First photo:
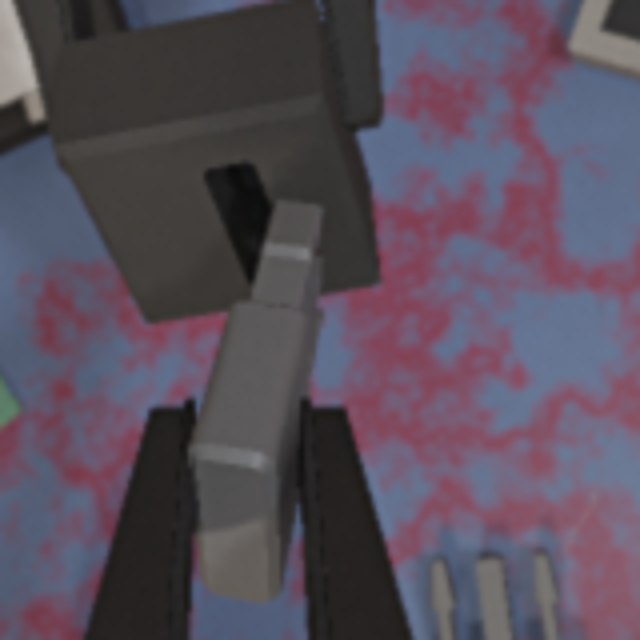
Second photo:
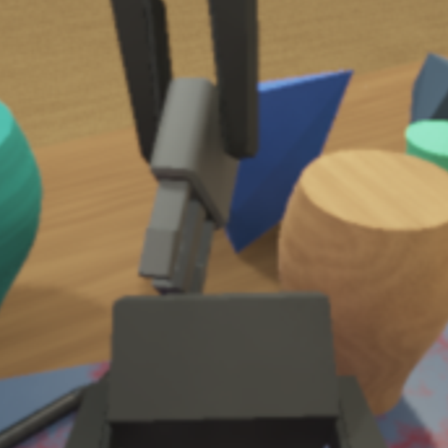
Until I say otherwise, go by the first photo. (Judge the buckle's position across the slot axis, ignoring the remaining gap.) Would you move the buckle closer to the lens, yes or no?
No
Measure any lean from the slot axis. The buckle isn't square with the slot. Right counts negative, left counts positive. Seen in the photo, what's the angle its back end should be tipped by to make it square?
-13°
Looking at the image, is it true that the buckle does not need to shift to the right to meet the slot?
Yes
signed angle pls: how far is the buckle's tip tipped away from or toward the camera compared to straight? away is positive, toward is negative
+3°
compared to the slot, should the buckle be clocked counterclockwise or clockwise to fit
counterclockwise
